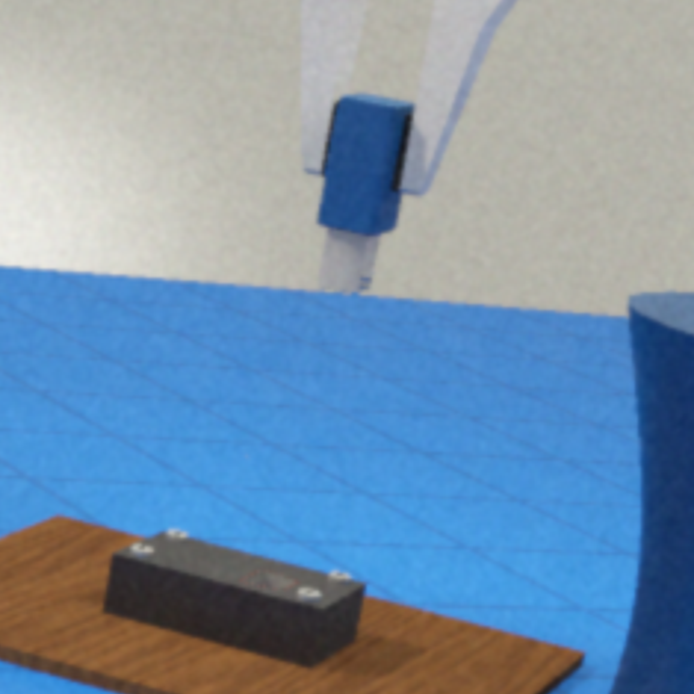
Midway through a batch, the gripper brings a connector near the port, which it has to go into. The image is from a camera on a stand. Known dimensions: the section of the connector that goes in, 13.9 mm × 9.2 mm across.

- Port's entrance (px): [270, 580]
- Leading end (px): [344, 287]
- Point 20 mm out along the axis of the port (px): [286, 499]
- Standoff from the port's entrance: 71.5 mm
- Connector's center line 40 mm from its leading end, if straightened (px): [378, 112]
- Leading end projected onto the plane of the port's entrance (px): [287, 584]

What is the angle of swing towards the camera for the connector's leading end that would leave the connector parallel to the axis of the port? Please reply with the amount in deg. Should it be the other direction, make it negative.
+1

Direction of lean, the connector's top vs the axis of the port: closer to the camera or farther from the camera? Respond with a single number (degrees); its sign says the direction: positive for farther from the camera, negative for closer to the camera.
-1

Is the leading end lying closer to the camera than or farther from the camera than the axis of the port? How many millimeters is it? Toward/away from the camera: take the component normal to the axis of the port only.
Unclear from this view: probably between 9.0 mm closer and 4.0 mm farther. A closer look or another angle would help.
